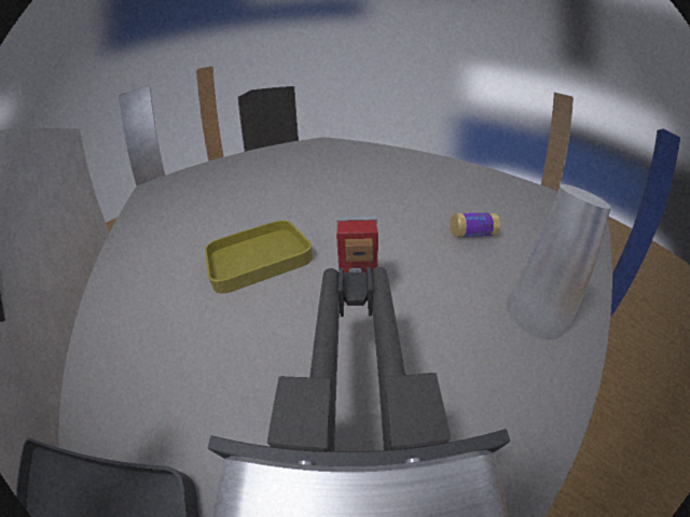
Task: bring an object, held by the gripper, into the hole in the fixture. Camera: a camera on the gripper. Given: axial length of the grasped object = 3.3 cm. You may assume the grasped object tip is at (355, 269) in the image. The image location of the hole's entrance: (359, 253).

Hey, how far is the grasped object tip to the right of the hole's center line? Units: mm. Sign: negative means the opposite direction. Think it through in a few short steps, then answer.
Tip at (355, 269), hole at (359, 253)
Gap along the axis ≈ 21.4 mm
Pushed straight in, it lands at (354, 252)
Its miss has a component of 4.7 px left
Scale that way ≈ 1.35 px/mm
Offset = 4.7 / 1.35 = 3.5 mm
So: -3.5

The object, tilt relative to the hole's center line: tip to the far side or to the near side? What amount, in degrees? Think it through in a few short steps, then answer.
Tip at (355, 269)
30 mm back along its center line: (355, 299)
If it were straight, that would be at (355, 299)
The difference has a component of 0.0 px to the near side
At about 1.26 px/mm, that's 0.0 / 1.26 = 0.0 mm
Its tail end leans asin(0.0 / 30) = 0° that way
So: 0°

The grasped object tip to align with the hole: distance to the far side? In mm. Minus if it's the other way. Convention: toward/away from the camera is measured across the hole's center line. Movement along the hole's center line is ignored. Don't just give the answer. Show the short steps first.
Tip at (355, 269), hole at (359, 253)
Gap along the axis ≈ 21.4 mm
Pushed straight in, it lands at (354, 252)
Its miss has a component of 1.4 px to the near side
Scale that way ≈ 1.14 px/mm
Offset = 1.4 / 1.14 = 1.2 mm
So: 1.2
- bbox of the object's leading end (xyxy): [348, 268, 361, 271]
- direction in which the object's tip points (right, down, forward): [0.00, -0.55, 0.83]
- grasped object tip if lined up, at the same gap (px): (360, 270)
